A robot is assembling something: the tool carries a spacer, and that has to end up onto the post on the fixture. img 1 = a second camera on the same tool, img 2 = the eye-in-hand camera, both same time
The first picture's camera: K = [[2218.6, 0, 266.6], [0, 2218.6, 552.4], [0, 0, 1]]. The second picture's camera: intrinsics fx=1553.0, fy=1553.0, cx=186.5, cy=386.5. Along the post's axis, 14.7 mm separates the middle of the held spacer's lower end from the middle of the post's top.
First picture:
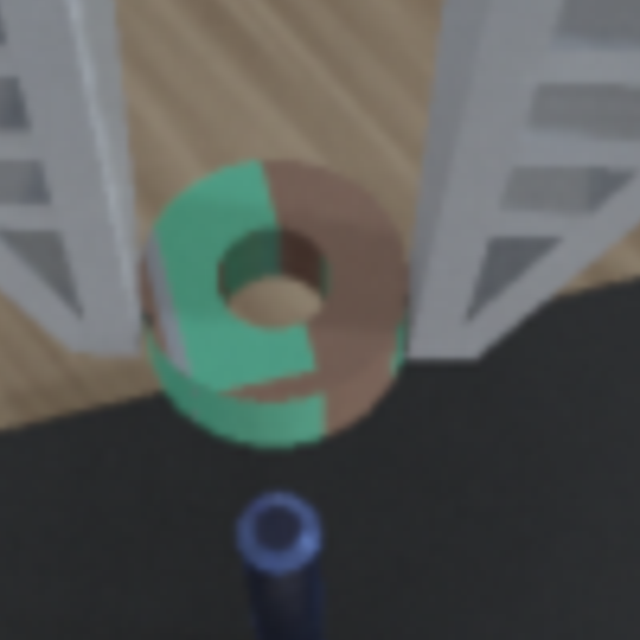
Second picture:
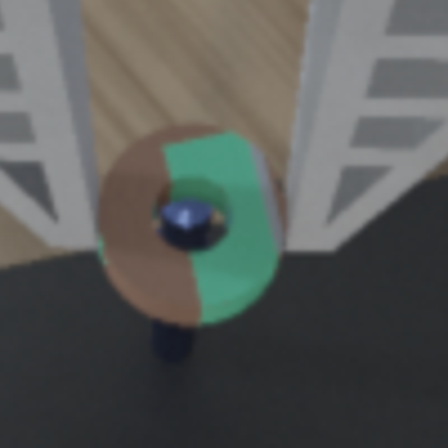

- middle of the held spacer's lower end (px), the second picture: (190, 236)
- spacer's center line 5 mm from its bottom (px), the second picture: (191, 222)
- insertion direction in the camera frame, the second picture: [-0.04, 0.29, 0.96]
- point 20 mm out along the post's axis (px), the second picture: (195, 116)
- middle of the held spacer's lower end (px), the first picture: (276, 327)
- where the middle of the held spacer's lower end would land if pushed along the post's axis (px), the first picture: (282, 394)
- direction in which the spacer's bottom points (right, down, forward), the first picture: [0.03, 0.35, 0.94]
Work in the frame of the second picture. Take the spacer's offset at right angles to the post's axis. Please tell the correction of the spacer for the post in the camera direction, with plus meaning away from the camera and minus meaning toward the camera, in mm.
+11 mm
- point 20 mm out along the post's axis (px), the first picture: (268, 450)
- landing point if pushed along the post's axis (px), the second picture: (184, 286)
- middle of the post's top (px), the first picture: (278, 528)
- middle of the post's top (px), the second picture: (187, 195)
